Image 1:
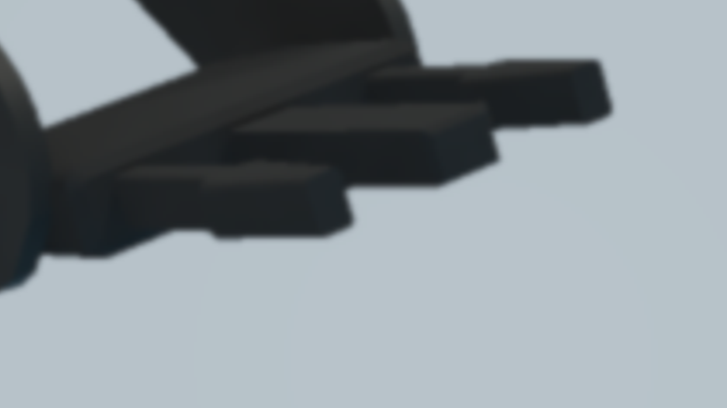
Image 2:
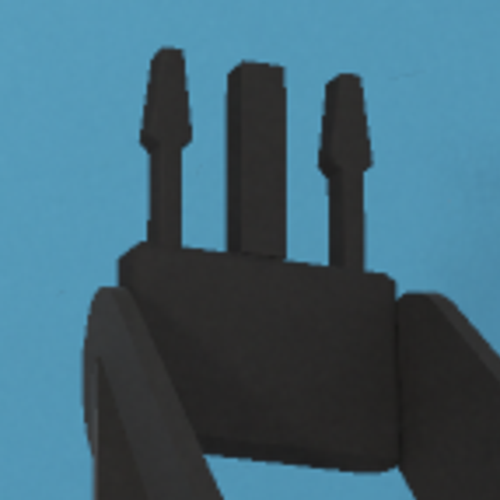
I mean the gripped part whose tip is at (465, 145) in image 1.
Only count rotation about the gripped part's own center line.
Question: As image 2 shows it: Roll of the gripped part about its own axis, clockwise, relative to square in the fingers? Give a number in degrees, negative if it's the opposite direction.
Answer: 6

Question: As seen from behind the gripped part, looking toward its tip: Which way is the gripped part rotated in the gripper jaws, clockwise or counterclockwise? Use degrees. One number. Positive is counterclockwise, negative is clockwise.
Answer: -6

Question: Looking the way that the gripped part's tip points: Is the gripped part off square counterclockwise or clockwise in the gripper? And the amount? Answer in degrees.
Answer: 6° clockwise
